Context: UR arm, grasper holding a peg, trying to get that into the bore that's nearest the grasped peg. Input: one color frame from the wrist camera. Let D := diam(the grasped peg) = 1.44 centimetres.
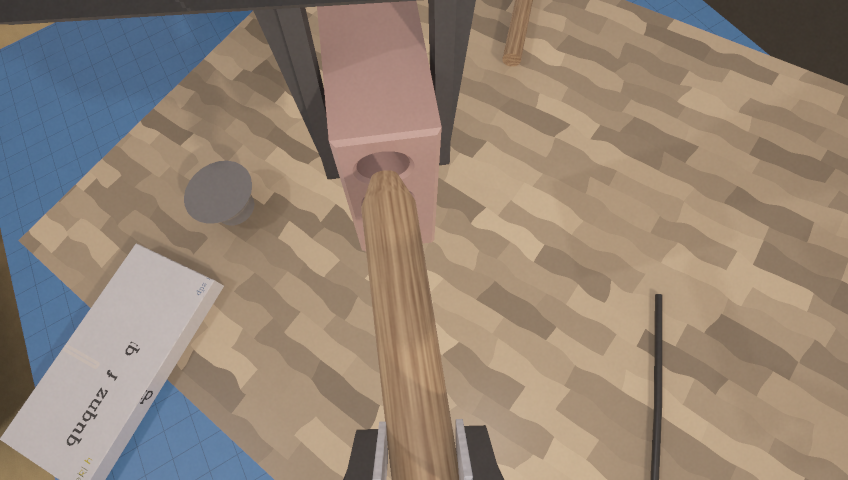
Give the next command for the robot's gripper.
Shift the peg 2 mm farther from the camera. Then push it straight in.
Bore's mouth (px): (383, 169)
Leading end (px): (384, 177)
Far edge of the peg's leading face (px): (385, 184)
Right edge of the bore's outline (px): (410, 165)
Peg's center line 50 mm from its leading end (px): (410, 366)
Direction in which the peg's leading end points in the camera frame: [-0.15, -0.91, 0.39]
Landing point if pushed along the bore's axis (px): (383, 165)
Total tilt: 0 deg
